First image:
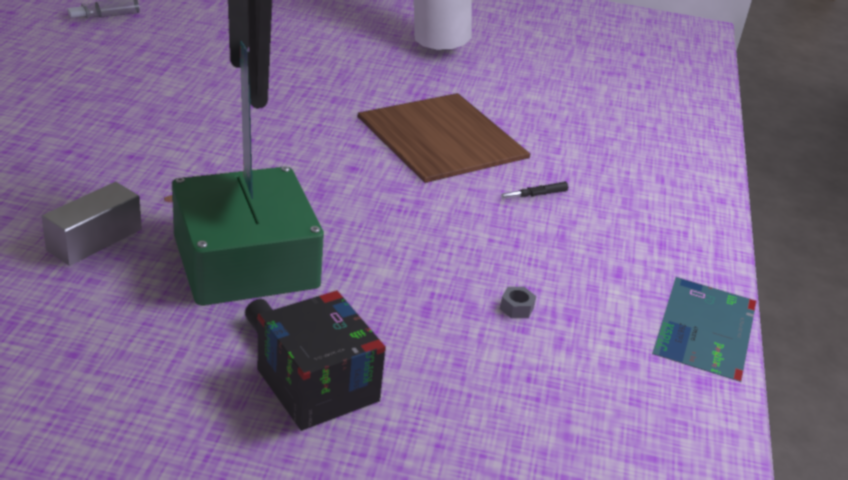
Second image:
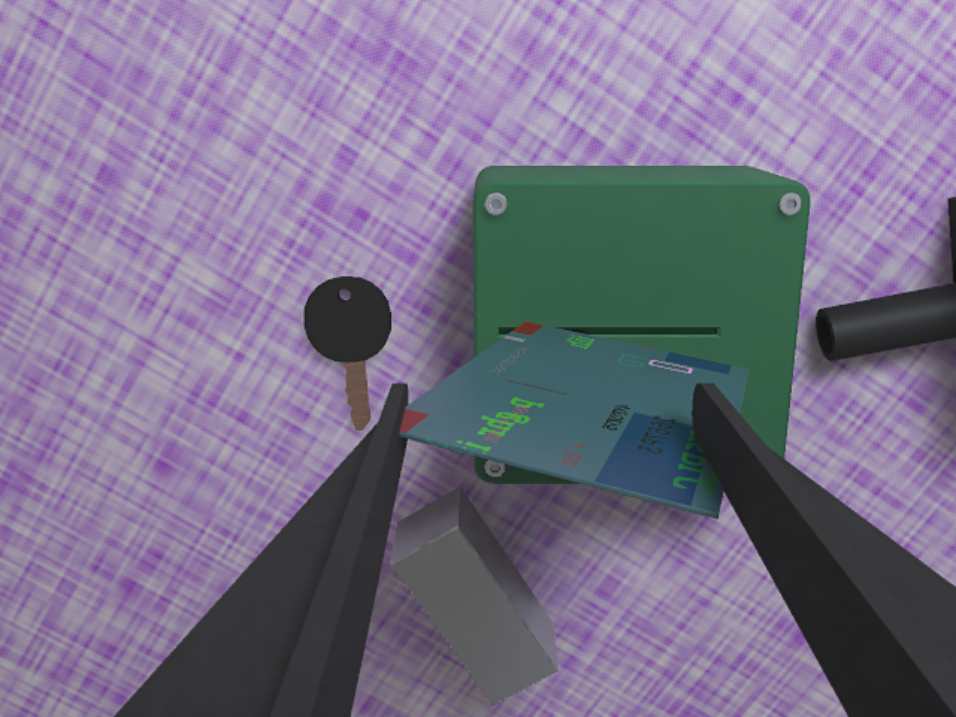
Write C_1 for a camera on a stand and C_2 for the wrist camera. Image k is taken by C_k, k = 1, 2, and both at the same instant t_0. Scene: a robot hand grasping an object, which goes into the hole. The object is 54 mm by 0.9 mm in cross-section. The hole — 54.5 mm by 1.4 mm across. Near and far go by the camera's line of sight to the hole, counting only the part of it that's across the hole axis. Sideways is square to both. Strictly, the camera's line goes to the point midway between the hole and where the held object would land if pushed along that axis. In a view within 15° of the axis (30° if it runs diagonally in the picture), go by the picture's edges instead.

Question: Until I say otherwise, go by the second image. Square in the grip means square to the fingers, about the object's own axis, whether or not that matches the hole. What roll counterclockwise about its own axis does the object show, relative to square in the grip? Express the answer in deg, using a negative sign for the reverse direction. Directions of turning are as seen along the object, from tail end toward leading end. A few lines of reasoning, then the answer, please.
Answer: Across its leading end, its midline runs from [530, 324] to [743, 369]
Square in the fingers, that would run from [529, 338] to [745, 354]
So it's rolled about 8° clockwise
=> -8
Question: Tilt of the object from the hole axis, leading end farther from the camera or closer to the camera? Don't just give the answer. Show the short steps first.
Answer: Leading end at [633, 346]
50 mm back along its center line: [589, 404]
If it were straight, that would be at [674, 419]
The difference has a component of 46.9 px closer to the camera
At about 5.01 px/mm, that's 46.9 / 5.01 = 9.4 mm
Its tail end leans asin(9.4 / 50) = 11° that way, so its leading end points farther from the camera
=> farther
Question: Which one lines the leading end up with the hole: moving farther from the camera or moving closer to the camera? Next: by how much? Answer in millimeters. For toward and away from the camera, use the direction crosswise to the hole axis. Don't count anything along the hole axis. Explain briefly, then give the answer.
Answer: The second image: leading end at [633, 346], hole at [608, 332]
The first image: leading end at [248, 187], hole at [246, 199]
Let g be the gap along the axis, d the offset away from the second image's camera, and s the offset to the right in the second image
s ≈ 3.8 mm
In the second image it looks 5.5 mm out along the axis: 0.29 g + 0.96 d - 0.03 s = 5.5
In the first image it looks 7.1 mm out along the axis: 0.83 g - 0.37 d - 0.41 s = 7.1
Solving: g = 11.5 mm, d = 2.4 mm
=> closer, 2.4 mm
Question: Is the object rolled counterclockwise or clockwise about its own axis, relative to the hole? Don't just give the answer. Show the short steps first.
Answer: Across its leading end, its midline runs from [530, 324] to [743, 369]
Matched to the hole, that would run from [529, 337] to [745, 354]
So it's rolled about 8° clockwise
=> clockwise
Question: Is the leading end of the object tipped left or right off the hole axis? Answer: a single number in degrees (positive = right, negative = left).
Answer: 15
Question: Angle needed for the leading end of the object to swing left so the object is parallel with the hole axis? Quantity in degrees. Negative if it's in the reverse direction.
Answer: 15
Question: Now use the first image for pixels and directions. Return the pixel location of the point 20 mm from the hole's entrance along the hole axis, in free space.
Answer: [246, 171]
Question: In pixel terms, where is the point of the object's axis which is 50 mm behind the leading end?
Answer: [245, 106]
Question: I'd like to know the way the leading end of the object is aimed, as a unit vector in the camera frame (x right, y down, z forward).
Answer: [-0.02, 0.95, 0.30]
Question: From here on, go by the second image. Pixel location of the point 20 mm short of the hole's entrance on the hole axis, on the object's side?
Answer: [619, 355]
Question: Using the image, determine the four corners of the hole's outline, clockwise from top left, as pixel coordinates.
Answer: [503, 329], [714, 329], [713, 334], [503, 334]
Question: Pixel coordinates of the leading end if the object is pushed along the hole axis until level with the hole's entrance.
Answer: [626, 333]
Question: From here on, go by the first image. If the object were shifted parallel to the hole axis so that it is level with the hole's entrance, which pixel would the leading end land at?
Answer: [248, 203]
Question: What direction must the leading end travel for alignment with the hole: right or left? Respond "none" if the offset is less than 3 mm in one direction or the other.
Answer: none
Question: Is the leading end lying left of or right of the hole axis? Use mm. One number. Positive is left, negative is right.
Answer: -0.7
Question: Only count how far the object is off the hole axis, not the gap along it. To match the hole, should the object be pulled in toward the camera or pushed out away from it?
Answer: Pushed out
